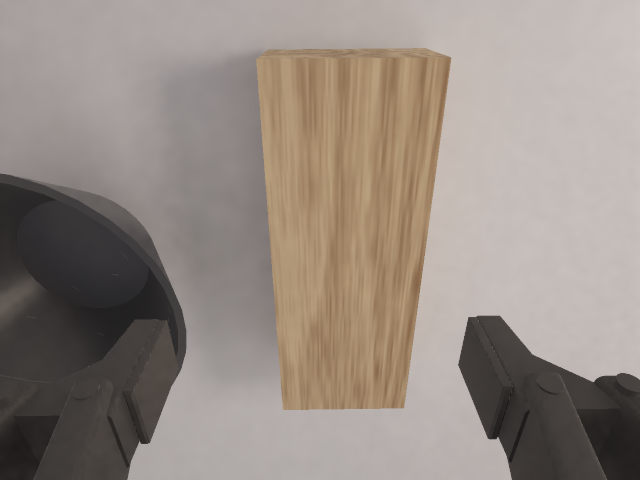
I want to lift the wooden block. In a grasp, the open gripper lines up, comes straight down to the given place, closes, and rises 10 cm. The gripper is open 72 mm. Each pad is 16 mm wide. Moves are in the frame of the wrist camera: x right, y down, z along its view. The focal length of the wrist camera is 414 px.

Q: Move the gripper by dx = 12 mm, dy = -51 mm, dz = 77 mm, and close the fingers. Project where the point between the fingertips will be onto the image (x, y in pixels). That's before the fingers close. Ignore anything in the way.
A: (345, 180)

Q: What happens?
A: It's held firmly, and lifts cleanly.

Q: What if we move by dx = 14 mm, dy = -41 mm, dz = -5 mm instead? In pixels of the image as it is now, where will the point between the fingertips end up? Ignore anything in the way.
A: (378, 175)

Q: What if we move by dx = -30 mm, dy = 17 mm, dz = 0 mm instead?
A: (199, 409)

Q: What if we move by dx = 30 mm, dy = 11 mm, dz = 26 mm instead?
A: (414, 357)
